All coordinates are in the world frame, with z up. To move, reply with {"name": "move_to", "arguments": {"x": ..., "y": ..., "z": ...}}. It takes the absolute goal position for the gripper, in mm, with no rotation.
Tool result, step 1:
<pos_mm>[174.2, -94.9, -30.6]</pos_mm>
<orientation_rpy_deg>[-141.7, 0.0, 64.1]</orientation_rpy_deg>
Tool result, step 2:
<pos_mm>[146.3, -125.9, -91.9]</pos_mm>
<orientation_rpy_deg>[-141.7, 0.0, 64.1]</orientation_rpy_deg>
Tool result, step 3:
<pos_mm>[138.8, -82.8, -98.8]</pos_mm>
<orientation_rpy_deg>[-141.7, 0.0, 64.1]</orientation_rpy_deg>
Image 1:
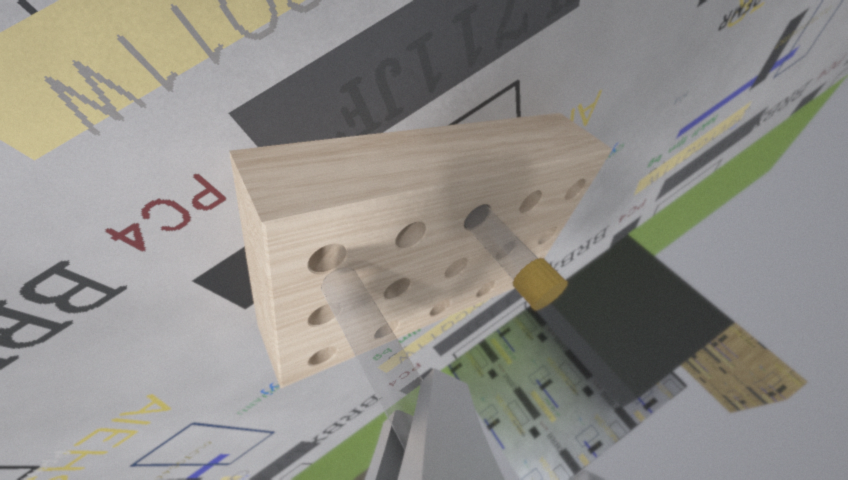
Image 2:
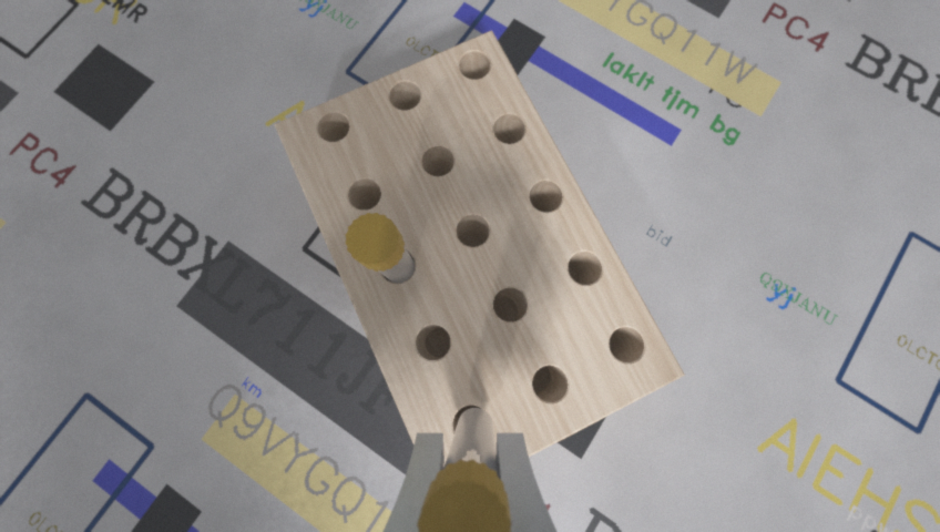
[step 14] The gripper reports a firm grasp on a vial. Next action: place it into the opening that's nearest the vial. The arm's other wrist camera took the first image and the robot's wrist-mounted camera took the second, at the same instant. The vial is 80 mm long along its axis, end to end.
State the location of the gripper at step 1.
[174.2, -94.9, -30.6]
